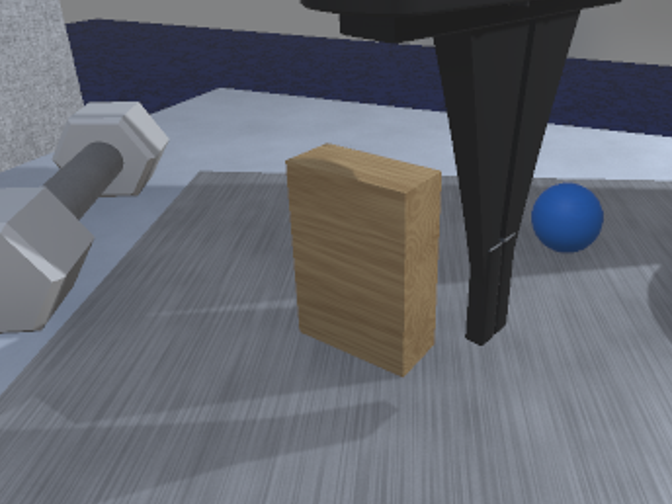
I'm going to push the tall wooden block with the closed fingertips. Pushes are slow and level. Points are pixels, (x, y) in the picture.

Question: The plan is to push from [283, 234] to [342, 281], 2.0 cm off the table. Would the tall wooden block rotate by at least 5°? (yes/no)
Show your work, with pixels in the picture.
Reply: In the picture, it goes mostly right.
The center of mass is at [364, 258]. Projected to the push's height, it's at [365, 299].
The push's line passes through the center of mass.
Pushing right, through the center of mass, slides it with almost no turn.
Answer: no
